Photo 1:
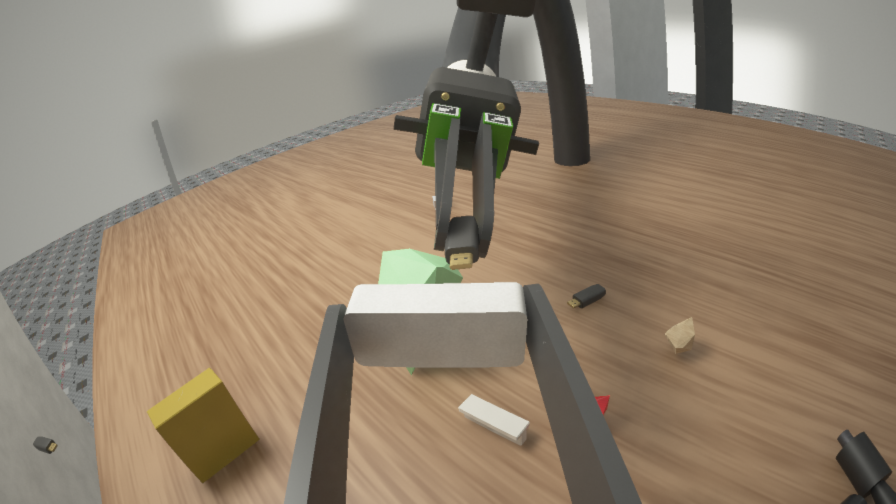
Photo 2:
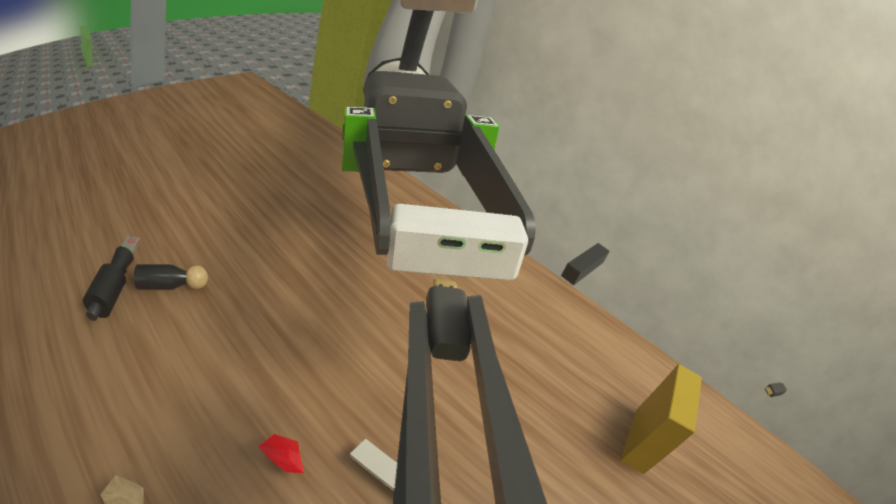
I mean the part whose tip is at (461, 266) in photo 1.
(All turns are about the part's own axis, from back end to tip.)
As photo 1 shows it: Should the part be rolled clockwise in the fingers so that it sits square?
Yes

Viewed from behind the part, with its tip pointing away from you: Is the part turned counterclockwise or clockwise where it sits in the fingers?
Clockwise
